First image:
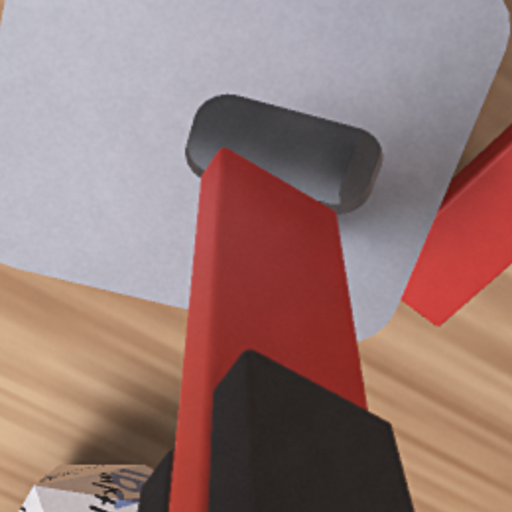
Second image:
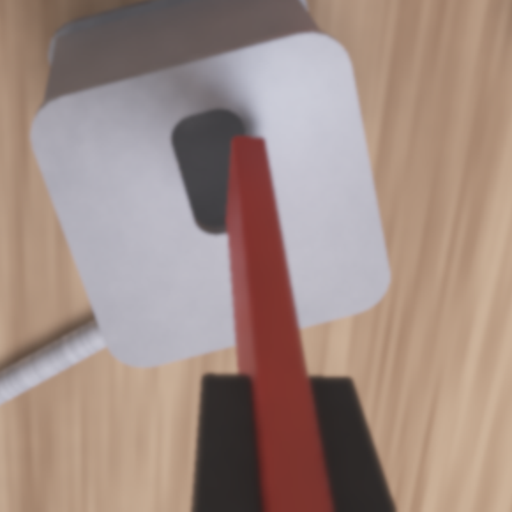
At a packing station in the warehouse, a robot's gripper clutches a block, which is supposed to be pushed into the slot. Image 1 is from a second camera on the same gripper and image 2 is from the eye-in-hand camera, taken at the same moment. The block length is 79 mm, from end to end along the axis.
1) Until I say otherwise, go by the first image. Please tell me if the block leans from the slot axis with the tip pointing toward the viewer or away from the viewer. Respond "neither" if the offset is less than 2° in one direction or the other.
away
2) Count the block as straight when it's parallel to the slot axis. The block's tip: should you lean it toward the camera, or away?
toward
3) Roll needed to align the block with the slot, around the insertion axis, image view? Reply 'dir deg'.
ccw 17
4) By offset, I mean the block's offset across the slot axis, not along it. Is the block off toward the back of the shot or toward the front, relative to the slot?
Toward the back
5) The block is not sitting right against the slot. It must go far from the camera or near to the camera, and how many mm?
Near to the camera, by 4.1 mm.
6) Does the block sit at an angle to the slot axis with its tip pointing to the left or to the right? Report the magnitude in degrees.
left, 1°
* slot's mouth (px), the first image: (284,155)
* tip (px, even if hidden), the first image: (269,195)
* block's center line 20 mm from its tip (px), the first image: (272,268)
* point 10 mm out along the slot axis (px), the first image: (284,192)
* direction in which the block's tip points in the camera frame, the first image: [-0.02, -0.42, 0.91]
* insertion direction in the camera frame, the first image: [0.00, -0.49, 0.87]
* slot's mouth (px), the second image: (218,174)
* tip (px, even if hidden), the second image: (245,180)
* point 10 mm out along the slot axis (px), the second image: (224,201)
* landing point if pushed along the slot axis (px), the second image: (242,171)
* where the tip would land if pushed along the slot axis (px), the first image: (269,183)
